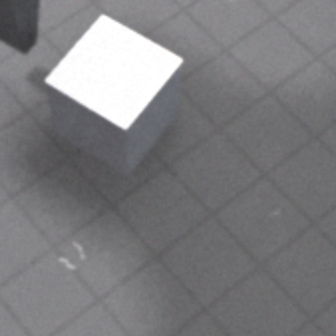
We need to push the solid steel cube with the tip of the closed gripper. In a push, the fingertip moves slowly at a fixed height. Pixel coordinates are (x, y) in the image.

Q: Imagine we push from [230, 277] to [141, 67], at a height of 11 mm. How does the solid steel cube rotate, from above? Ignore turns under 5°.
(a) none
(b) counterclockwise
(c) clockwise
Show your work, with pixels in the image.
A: In the image, it goes mostly up.
The center of mass is at [115, 96].
The push's line passes right of the center of mass.
Pushing up, right of the center of mass, turns it counterclockwise.
Answer: b
